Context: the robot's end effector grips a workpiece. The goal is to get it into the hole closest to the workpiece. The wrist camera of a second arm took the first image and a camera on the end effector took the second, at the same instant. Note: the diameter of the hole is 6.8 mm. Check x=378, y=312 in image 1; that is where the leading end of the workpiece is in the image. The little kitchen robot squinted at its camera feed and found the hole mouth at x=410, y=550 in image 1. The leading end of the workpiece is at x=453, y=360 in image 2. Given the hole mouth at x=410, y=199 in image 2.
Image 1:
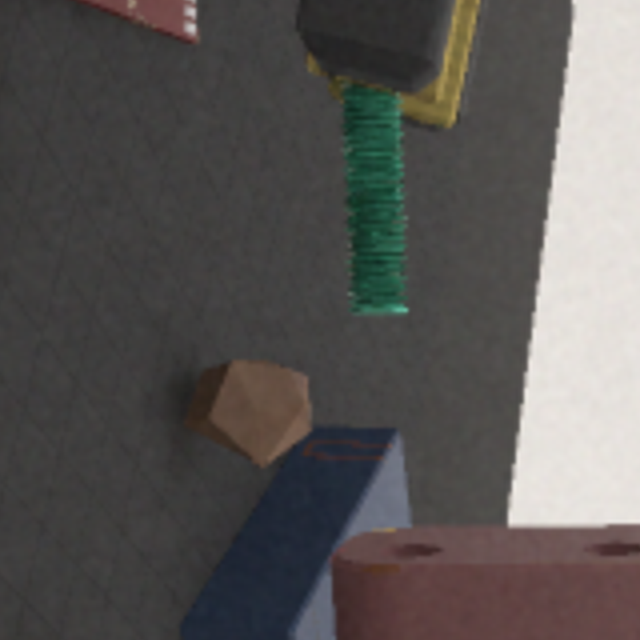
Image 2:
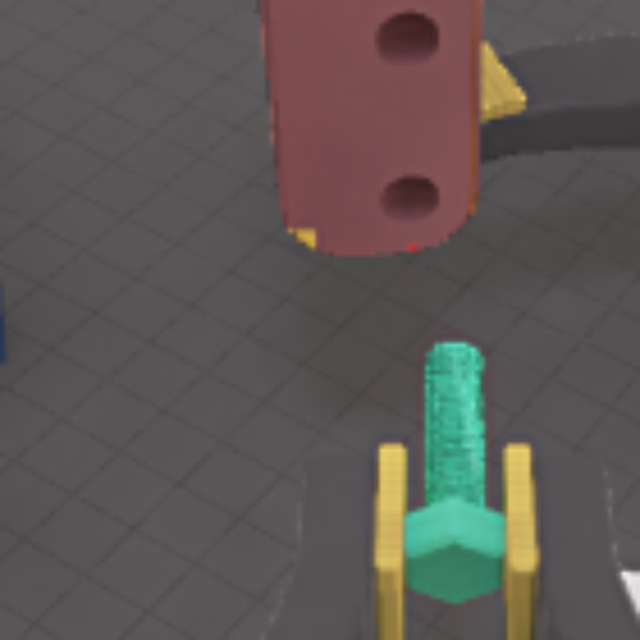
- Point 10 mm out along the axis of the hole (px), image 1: x=405, y=454
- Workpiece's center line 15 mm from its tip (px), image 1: x=373, y=152
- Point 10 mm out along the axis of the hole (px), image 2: x=420, y=259
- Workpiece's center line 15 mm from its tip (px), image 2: x=454, y=467
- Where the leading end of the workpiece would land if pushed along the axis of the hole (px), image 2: x=426, y=210
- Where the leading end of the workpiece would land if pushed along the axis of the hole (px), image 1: x=391, y=554

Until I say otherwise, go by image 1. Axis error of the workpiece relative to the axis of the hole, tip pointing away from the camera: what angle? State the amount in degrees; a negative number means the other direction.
-7.2

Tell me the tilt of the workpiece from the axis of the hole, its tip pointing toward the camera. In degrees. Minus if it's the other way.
+7.2

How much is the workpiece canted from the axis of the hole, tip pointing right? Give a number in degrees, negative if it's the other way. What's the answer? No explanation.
-1.1

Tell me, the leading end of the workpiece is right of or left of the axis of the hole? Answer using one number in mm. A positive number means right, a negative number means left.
-2.0

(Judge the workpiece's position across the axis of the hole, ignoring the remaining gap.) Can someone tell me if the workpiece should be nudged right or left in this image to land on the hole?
It should be nudged right.

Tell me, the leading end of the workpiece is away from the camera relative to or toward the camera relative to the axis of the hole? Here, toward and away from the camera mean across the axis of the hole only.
Toward

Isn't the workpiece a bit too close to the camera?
Yes

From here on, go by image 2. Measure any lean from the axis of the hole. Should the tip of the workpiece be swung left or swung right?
It should be swung left.

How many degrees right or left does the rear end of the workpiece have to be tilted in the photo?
7.2° right.
